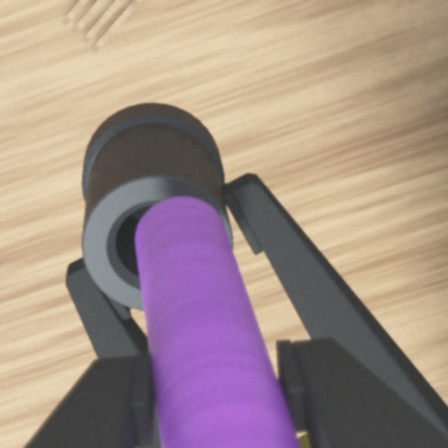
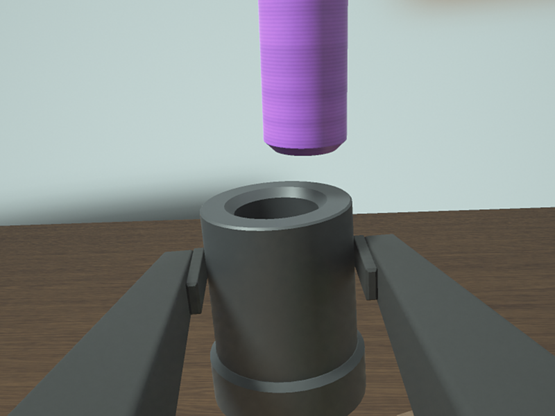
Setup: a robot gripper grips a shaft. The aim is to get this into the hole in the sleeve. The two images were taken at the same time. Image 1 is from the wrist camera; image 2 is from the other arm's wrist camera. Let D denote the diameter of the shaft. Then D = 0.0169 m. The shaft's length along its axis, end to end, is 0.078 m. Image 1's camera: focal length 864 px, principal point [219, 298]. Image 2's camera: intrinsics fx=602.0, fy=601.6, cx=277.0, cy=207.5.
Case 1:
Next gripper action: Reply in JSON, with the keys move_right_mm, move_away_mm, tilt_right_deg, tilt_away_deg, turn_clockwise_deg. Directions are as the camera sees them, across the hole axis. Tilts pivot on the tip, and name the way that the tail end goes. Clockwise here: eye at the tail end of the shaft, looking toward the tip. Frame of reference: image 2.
{"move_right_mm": -6.8, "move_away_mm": -4.9, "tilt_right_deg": -3, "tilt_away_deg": 1, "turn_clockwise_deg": 0}
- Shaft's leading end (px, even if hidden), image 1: [179, 234]
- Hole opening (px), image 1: [158, 247]
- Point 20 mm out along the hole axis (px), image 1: [161, 296]
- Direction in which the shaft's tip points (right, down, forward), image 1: [-0.14, -0.49, 0.86]
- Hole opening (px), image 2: [275, 201]
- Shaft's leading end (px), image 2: [305, 148]
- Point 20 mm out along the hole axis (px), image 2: [267, 102]
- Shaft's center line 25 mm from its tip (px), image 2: [303, 20]
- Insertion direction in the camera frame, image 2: [0.07, 0.95, 0.31]
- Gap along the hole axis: 9.5 mm
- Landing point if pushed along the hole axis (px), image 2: [307, 192]
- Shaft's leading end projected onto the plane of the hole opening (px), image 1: [177, 213]
